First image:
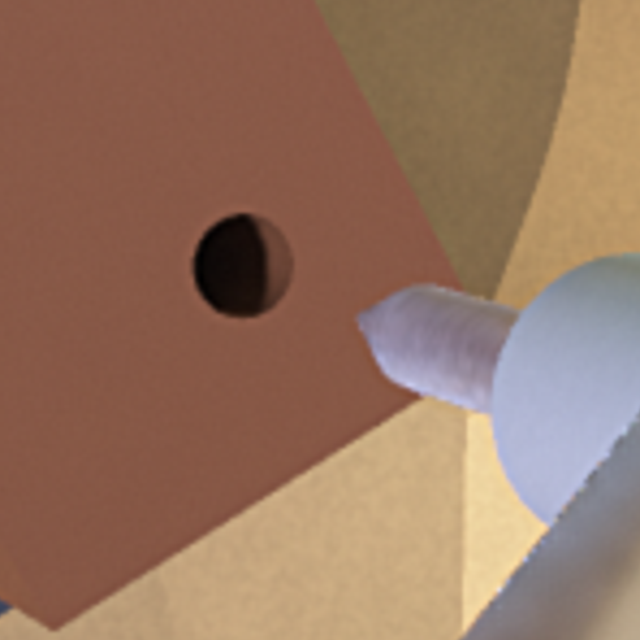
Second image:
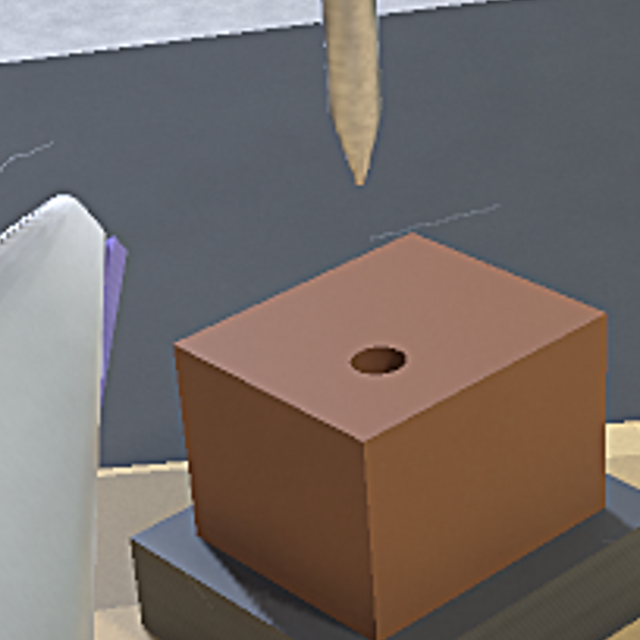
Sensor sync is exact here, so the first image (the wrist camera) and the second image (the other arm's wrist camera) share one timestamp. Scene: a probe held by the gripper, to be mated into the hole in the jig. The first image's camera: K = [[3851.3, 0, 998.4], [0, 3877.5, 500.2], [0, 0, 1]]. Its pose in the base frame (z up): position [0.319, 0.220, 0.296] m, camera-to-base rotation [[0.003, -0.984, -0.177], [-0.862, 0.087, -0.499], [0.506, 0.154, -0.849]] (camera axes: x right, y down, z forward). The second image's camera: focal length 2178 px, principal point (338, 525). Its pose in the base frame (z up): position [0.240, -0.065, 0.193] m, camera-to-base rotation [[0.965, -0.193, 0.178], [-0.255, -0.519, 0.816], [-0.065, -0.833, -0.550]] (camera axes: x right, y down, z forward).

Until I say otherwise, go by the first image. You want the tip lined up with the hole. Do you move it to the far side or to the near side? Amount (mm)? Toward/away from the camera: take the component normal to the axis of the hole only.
Far side, 0.4 mm
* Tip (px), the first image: (364, 318)
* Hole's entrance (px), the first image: (243, 266)
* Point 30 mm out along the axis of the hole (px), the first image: (433, 324)
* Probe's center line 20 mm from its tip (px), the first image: (507, 363)
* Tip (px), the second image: (360, 183)
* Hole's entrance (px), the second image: (378, 360)
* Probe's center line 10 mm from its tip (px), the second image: (354, 95)
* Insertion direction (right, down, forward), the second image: [0.06, 0.83, 0.55]
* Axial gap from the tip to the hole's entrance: 21.4 mm
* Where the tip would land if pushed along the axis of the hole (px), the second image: (371, 359)
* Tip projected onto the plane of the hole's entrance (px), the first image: (234, 277)
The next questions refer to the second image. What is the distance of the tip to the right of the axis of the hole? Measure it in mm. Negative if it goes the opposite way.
-0.8
